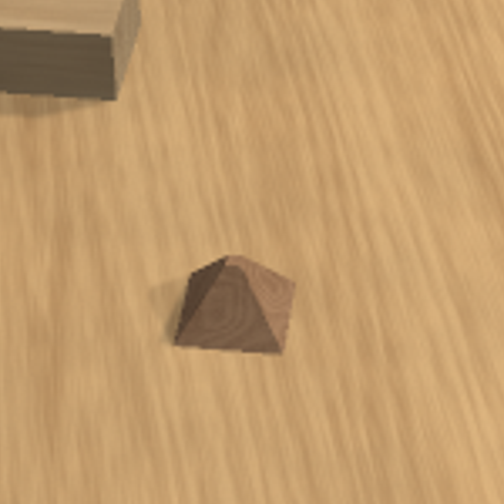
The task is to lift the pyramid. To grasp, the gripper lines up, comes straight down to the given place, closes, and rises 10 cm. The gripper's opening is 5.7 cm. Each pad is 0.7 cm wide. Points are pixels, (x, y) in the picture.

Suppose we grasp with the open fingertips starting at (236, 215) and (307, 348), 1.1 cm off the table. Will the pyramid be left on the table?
Yes
